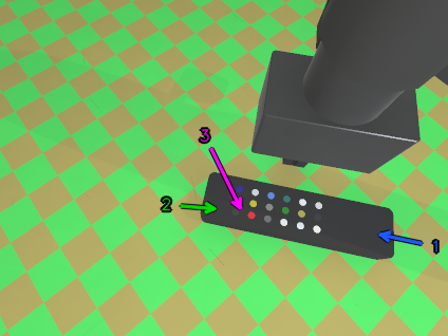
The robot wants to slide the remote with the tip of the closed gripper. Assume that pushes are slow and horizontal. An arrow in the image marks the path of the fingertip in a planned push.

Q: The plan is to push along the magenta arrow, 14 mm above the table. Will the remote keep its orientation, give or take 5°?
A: No
